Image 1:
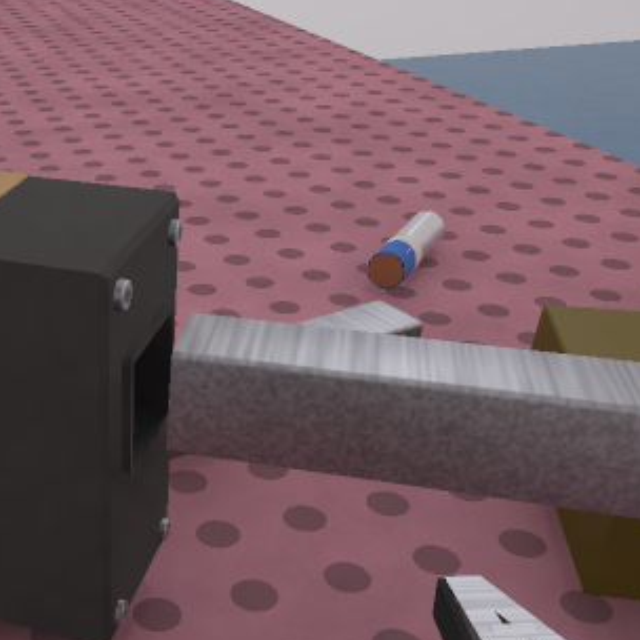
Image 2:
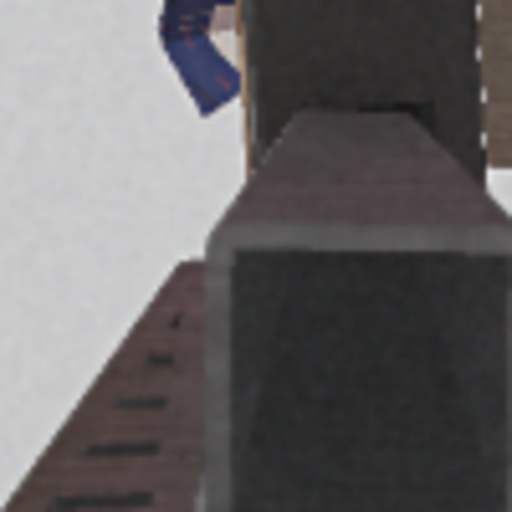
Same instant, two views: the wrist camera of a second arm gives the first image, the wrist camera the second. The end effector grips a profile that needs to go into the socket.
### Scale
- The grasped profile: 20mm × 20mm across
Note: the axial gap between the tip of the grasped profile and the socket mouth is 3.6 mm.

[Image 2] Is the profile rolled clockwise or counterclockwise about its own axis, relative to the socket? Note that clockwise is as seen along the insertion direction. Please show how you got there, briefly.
Across its tip, its midline runs from [292, 170] to [413, 172]
Matched to the socket, that would run from [292, 175] to [412, 167]
So it's rolled about 4° clockwise
Answer: Clockwise
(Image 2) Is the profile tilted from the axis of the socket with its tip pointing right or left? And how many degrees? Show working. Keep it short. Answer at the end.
Tip at [352, 171]
50 mm back along its center line: [355, 210]
If it were straight, that would be at [398, 212]
The difference has a component of 42.7 px left
At about 7.88 px/mm, that's 42.7 / 7.88 = 5.4 mm
Its rear end leans asin(5.4 / 50) = 6° that way, so its tip points right
Answer: Right, 6°
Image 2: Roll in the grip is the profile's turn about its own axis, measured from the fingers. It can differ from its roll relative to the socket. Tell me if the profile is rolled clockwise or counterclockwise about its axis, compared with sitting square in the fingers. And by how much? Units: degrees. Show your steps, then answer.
Across its tip, its midline runs from [292, 170] to [413, 172]
Square in the fingers, that would run from [292, 175] to [412, 167]
So it's rolled about 4° clockwise
Answer: Clockwise, 4°
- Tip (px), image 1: [179, 380]
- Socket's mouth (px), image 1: [152, 389]
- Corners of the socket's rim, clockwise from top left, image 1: [171, 311], [168, 410], [132, 468], [133, 363]
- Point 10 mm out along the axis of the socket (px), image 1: [205, 398]
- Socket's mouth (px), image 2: [377, 167]
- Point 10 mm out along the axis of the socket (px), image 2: [385, 173]
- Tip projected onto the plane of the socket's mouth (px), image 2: [349, 169]
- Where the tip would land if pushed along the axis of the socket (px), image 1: [160, 377]
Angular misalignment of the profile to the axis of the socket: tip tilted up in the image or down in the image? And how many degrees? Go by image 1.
Down, 3°
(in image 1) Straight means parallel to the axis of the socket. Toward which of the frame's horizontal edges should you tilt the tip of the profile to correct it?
Toward the top edge
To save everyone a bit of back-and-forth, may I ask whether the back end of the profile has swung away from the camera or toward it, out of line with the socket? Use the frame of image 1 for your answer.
Away
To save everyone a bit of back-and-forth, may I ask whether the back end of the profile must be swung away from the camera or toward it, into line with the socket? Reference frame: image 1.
Toward
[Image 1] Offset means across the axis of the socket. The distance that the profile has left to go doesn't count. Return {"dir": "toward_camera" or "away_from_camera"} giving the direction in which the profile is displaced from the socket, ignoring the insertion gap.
{"dir": "away_from_camera"}
